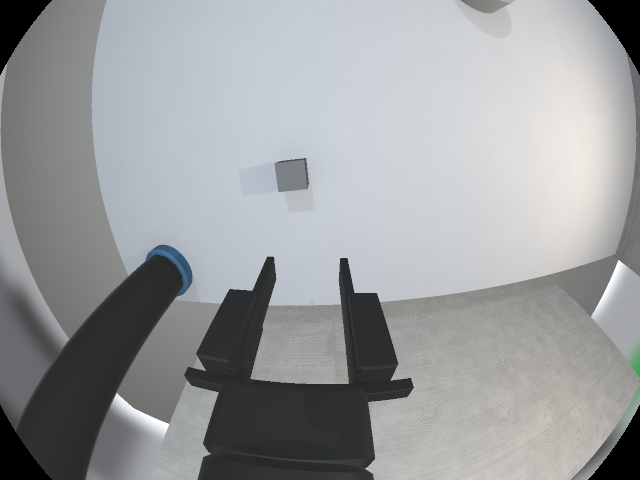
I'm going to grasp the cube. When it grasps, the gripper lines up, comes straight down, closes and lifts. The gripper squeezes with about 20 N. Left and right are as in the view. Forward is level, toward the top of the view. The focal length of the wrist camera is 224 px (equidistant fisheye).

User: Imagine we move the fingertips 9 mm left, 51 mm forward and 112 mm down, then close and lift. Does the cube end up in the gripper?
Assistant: No.
